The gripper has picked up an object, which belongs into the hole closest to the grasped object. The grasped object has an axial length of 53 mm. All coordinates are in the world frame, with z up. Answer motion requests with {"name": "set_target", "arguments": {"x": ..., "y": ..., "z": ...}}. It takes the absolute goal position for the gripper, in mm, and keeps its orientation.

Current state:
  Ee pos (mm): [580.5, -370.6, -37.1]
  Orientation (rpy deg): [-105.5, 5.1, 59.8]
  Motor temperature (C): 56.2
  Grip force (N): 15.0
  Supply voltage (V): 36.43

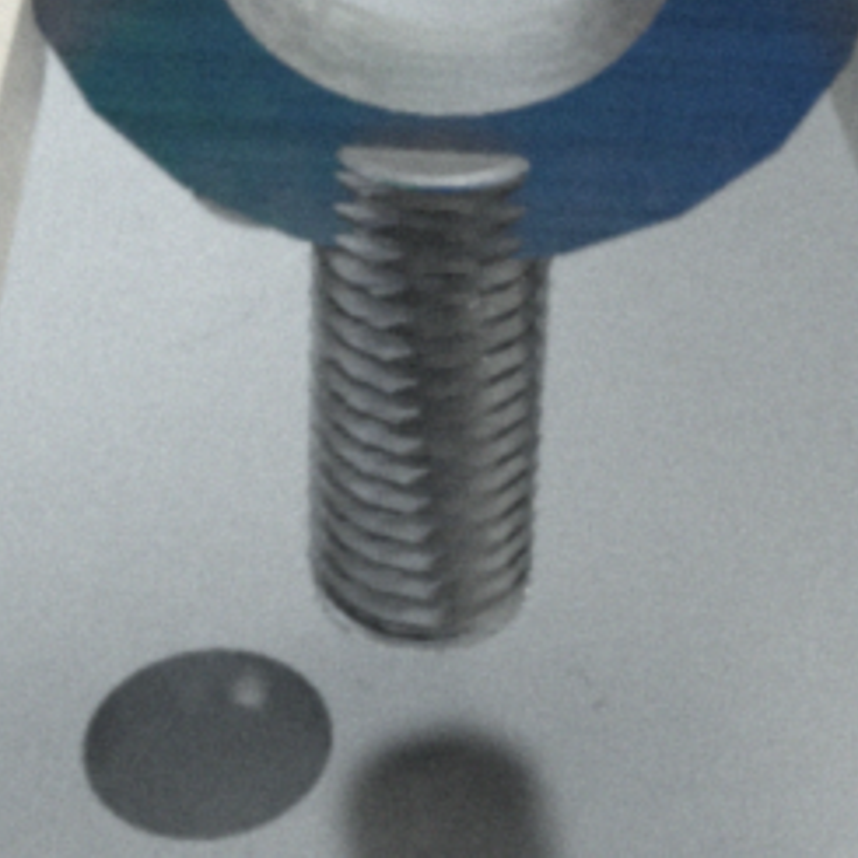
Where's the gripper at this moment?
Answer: [580.5, -370.6, -37.1]
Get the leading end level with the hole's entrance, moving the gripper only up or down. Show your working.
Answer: Now at [580.5, -370.6, -37.1]
Move by [0.0, 0.0, -7.1]
x: 580.5 + 0.0 = 580.5
y: -370.6 + 0.0 = -370.6
z: -37.1 - 7.1 = -44.2
So: {"name": "set_target", "arguments": {"x": 580.5, "y": -370.6, "z": -44.2}}
